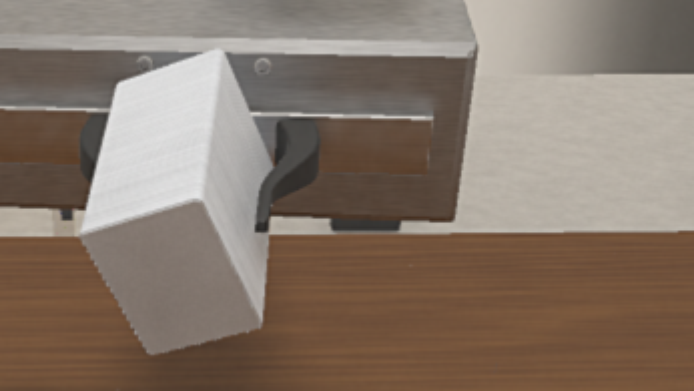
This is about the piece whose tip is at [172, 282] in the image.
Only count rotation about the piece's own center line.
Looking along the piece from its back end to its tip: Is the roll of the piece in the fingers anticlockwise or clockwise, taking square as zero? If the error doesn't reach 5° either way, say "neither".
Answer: clockwise
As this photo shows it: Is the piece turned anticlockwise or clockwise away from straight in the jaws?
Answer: anticlockwise
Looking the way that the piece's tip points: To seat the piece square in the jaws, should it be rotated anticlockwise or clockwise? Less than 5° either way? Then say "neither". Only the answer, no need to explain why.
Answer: anticlockwise
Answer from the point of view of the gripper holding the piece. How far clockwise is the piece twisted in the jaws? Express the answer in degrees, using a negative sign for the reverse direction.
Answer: +22
